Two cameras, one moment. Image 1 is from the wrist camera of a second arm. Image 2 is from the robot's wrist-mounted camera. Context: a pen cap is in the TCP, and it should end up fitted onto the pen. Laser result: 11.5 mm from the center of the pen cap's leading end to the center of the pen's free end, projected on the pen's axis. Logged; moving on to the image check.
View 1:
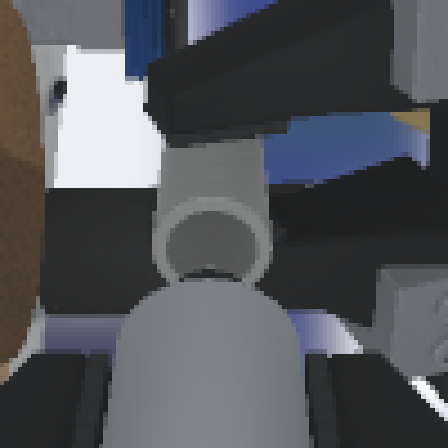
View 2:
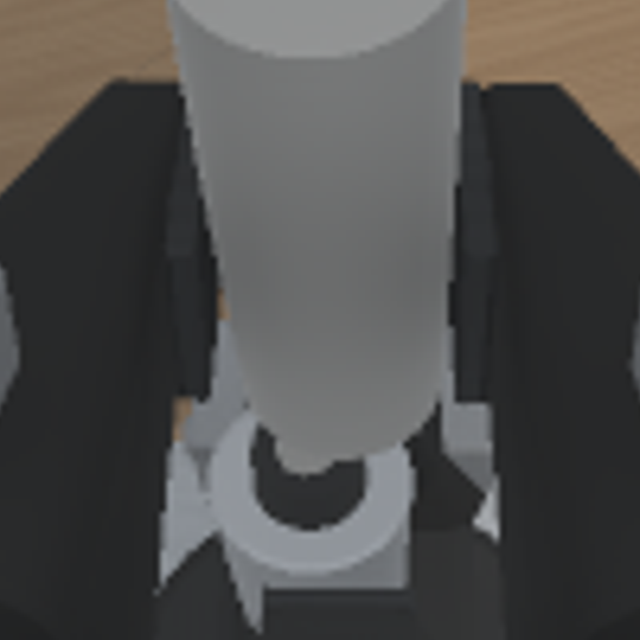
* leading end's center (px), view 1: (212, 250)
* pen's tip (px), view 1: (210, 278)
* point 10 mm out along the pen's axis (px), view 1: (211, 233)
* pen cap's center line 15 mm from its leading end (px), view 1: (212, 191)
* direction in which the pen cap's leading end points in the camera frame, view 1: [0.01, 0.30, -0.95]
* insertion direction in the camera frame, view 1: [0.00, 0.29, -0.96]
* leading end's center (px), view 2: (343, 372)
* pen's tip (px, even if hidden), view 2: (303, 425)
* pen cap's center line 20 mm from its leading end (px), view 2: (333, 246)
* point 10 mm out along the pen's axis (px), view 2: (298, 378)
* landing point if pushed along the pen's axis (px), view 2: (345, 426)
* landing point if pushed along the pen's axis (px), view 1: (211, 303)
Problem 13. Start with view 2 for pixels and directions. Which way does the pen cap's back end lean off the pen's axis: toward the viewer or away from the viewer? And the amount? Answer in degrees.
0°
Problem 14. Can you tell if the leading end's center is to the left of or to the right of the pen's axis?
right
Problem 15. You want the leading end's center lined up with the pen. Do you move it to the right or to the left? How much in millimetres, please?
left, 3 mm
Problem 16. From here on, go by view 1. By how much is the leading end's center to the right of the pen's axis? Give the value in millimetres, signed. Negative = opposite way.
0
